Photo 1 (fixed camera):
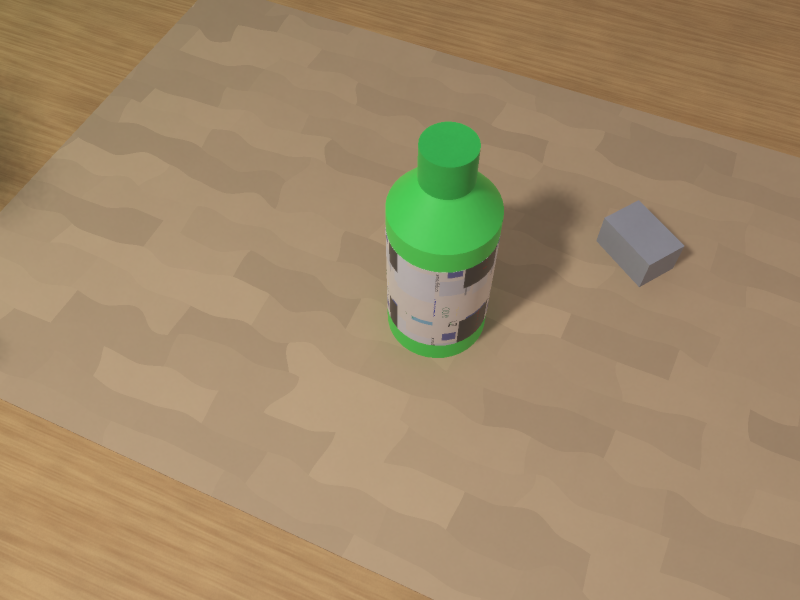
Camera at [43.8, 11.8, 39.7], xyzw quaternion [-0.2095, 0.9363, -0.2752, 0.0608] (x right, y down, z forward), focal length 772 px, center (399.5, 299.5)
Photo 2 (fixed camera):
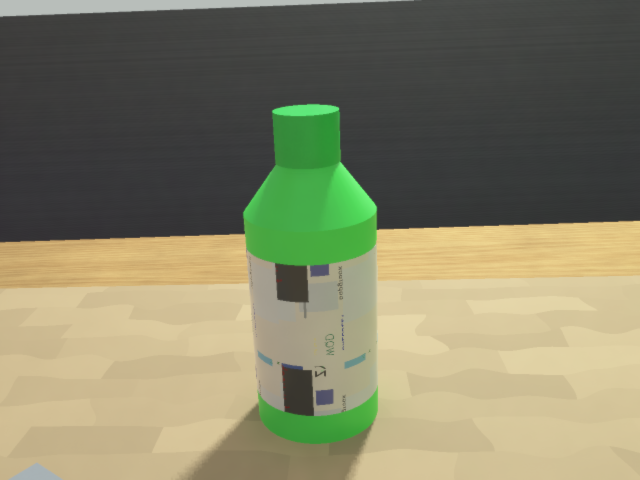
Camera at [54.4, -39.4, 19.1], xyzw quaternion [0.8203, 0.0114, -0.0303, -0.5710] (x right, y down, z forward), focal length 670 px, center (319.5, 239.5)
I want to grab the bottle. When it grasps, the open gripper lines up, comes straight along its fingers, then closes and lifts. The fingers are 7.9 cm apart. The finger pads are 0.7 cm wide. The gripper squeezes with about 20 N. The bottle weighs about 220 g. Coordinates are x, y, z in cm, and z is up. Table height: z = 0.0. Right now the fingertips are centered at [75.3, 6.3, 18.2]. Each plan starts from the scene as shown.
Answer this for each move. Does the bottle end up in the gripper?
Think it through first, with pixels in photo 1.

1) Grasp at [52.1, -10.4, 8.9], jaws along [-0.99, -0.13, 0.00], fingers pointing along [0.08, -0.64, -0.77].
Open fingertips: [361, 216] and [513, 255]
Their height above the table: 8.9 cm
Way in: clear.
The fingers overlap it by 2.5 cm from their tips.
Width at the pads: 5.6 cm
Once gripped, the pads press on it about 10° from head-on.
Weight: about 220 g
Center of mass: [440, 256]
The pads can hold that.
Answer: Yes

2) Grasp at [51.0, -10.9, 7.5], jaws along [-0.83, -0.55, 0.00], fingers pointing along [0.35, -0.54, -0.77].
Open fingertips: [383, 261] and [533, 244]
Their height above the table: 7.5 cm
Way in: clear.
The fingers overlap it by 3.3 cm from their tips.
Width at the pads: 5.5 cm
Once gripped, the pads press on it about 15° from head-on.
Weight: about 220 g
Center of mass: [440, 256]
The pads can hold that.
Answer: Yes

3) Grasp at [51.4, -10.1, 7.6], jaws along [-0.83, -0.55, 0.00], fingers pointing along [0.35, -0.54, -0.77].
Open fingertips: [369, 268] and [521, 250]
Their height above the table: 7.6 cm
Way in: clear.
The fingers overlap it by 2.8 cm from their tips.
Width at the pads: 5.3 cm
Once gripped, the pads press on it about 25° from head-on.
Weight: about 220 g
Center of mass: [440, 256]
The pads can hold that.
Answer: Yes
